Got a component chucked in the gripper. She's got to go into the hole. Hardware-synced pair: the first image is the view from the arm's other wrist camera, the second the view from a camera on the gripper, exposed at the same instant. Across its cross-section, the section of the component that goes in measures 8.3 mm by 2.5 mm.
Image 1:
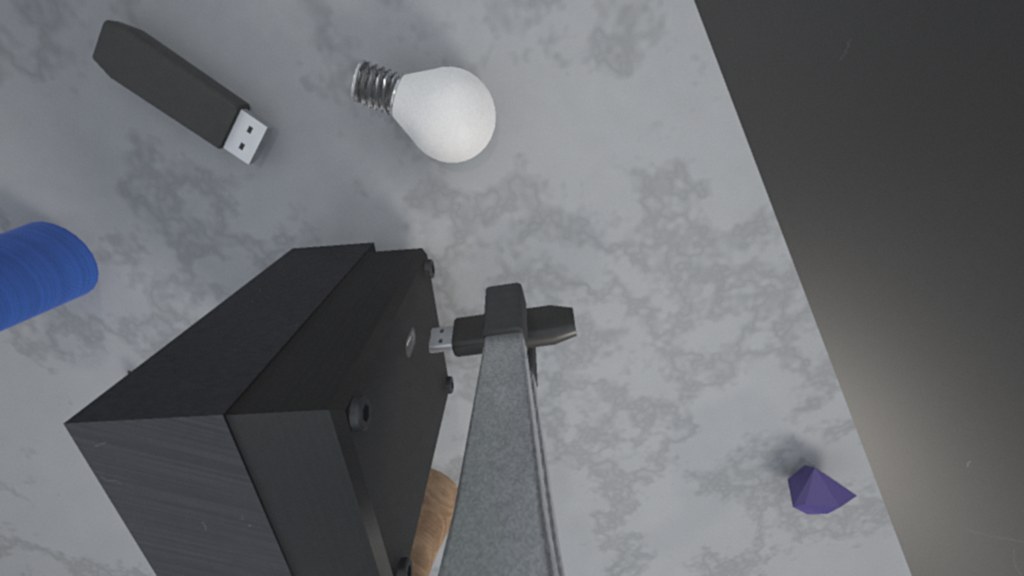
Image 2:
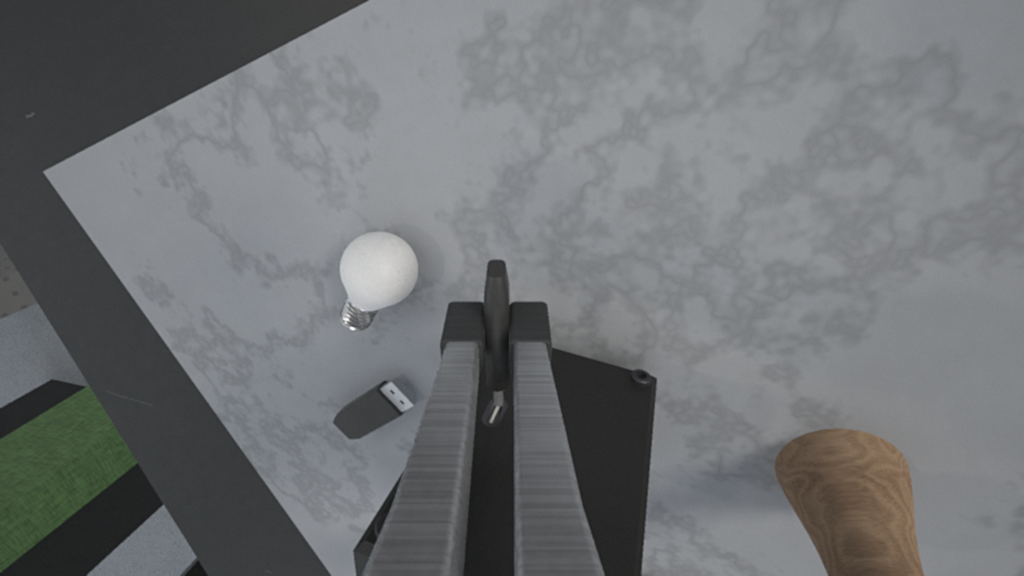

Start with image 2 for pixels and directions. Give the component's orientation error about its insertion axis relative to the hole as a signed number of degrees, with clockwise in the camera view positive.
-18.0°
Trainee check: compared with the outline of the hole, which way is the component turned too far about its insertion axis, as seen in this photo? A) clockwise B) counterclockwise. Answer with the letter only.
B
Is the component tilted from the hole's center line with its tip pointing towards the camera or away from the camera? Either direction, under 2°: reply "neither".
neither
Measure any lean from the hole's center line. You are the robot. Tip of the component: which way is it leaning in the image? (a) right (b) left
a
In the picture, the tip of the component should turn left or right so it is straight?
left
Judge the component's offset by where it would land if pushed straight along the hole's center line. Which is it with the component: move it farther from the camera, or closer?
Move it closer to the camera, 0.7 mm.
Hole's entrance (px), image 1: [410, 342]
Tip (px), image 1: [431, 340]
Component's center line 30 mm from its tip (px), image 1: [538, 326]
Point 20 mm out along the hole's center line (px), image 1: [482, 337]
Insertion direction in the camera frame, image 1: [-1.00, 0.07, 0.06]
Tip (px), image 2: [498, 396]
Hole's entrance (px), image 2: [494, 412]
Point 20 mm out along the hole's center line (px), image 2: [501, 356]
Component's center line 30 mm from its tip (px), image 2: [497, 303]
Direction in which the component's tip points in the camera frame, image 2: [0.00, 0.85, 0.52]
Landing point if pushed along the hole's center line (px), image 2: [497, 410]
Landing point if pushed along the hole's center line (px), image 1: [411, 341]
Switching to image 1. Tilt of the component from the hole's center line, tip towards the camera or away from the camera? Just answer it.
Away
